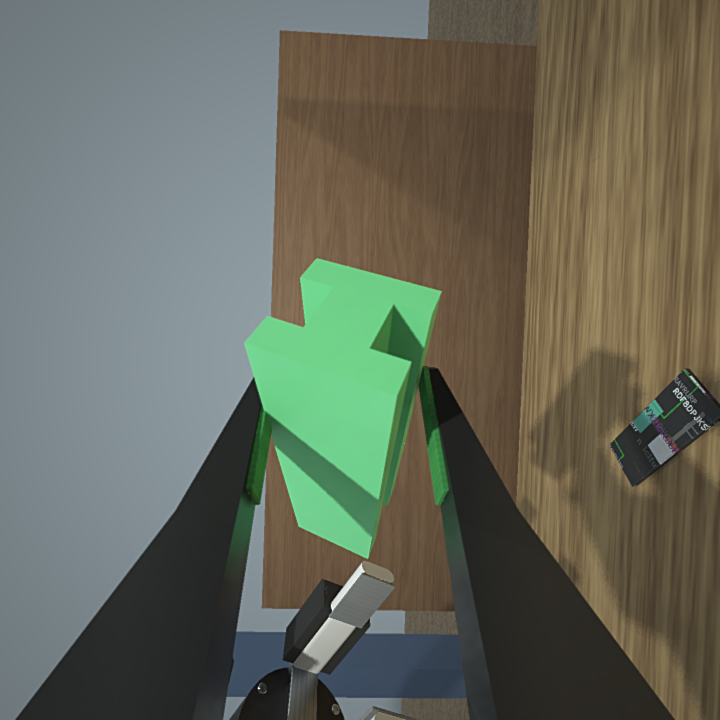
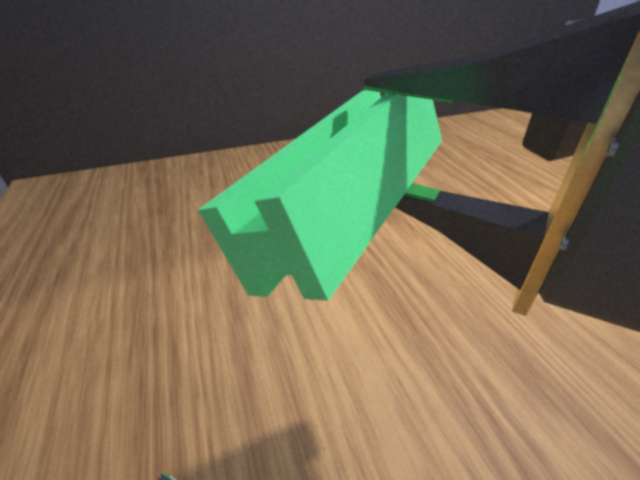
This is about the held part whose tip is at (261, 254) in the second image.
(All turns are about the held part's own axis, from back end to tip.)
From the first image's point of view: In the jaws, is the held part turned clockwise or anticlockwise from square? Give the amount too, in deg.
clockwise, 23.2°
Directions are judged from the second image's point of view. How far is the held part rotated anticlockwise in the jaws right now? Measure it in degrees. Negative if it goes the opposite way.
23.2
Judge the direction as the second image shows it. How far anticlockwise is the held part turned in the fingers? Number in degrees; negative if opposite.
23.2
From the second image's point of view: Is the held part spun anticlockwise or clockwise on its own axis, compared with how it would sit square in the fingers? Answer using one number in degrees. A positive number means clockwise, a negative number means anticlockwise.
-23.2
